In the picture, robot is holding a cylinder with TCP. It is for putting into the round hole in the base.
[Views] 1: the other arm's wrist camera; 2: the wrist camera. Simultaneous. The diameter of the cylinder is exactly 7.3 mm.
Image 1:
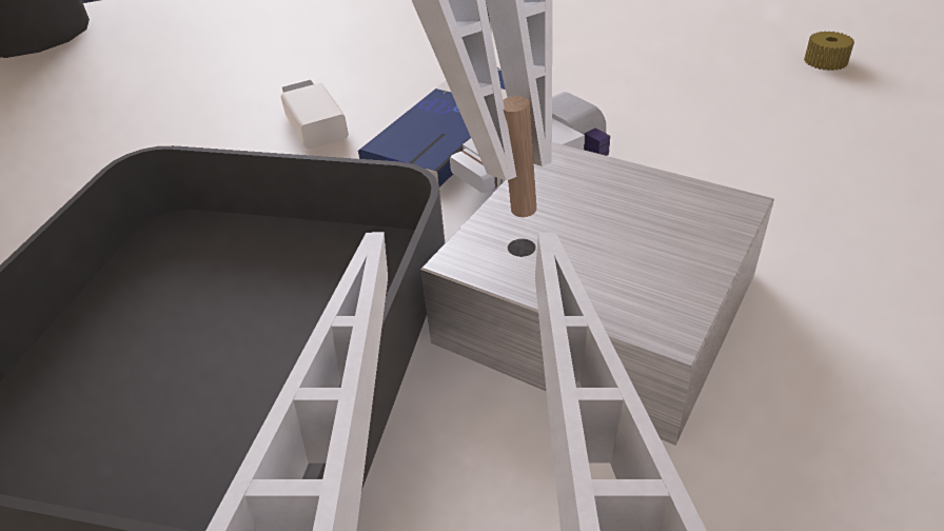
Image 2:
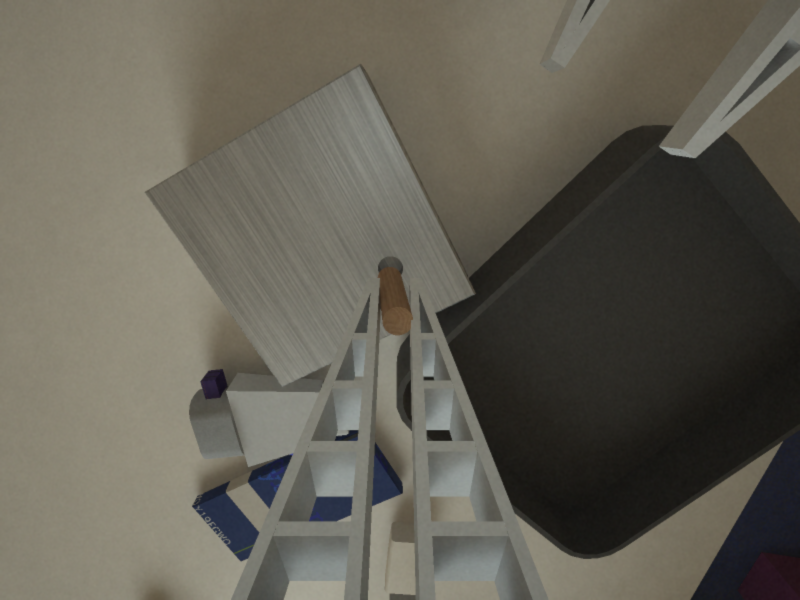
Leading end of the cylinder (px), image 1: (523, 208)
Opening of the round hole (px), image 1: (521, 247)
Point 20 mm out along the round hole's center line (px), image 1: (520, 192)
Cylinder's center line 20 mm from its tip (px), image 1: (518, 150)
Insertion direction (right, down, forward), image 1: [0.06, 0.75, 0.66]
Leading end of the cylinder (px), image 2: (389, 278)
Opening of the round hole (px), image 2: (390, 268)
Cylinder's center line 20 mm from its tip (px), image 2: (394, 301)
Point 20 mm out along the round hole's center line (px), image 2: (389, 288)
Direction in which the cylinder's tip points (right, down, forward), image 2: [-0.08, -0.34, 0.94]
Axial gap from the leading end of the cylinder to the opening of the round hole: 15.1 mm
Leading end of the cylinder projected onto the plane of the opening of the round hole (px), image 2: (390, 264)
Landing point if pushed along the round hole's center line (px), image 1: (524, 250)

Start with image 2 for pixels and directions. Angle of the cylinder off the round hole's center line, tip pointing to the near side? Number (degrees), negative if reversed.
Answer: -1

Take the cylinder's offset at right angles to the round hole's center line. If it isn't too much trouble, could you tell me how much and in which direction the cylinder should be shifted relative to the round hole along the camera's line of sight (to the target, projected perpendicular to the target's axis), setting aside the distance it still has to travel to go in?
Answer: 1.5 mm away from the camera

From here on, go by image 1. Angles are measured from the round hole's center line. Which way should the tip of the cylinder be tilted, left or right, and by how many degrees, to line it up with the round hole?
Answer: Left, 3 degrees

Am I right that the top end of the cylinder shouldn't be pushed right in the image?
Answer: No
